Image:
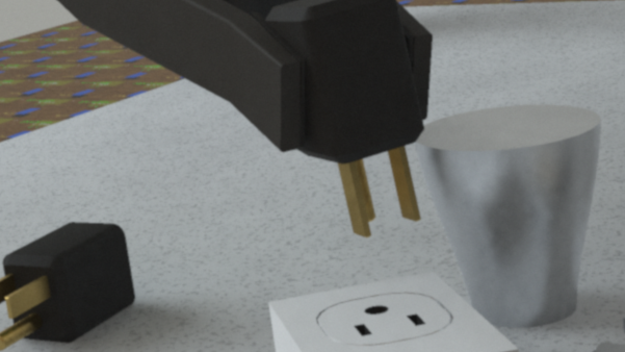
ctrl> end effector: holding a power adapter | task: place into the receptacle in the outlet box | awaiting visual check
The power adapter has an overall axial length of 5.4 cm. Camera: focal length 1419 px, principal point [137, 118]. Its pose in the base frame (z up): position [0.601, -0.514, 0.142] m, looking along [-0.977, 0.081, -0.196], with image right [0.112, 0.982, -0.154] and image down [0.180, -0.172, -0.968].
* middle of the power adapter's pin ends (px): [377, 224]
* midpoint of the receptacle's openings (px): [383, 317]
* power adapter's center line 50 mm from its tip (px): [329, 14]
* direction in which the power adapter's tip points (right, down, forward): [0.24, 0.96, 0.14]
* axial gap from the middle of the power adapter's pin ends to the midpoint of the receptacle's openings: 22.5 mm
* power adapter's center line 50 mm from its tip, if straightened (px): [350, 11]
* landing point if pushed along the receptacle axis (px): [388, 315]
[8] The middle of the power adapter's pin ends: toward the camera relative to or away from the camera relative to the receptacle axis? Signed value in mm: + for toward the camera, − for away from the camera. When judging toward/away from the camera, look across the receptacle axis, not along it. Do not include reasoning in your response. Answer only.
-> -1.0
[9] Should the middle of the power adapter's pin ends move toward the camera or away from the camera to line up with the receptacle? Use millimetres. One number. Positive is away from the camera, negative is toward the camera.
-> -1.0
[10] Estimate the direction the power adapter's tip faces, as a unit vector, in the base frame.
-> [0.06, 0.08, -0.99]
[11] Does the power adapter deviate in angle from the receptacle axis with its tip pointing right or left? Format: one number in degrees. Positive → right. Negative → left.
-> 5
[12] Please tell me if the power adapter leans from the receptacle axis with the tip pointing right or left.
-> right
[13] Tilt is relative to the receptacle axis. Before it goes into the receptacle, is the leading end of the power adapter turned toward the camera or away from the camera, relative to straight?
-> toward
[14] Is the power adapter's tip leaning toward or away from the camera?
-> It's leaning toward the camera.
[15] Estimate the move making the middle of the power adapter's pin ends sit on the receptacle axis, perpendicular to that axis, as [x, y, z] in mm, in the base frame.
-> [0.6, -1.5, 0.0]
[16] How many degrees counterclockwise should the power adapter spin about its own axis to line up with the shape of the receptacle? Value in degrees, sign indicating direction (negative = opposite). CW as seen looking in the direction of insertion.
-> -11
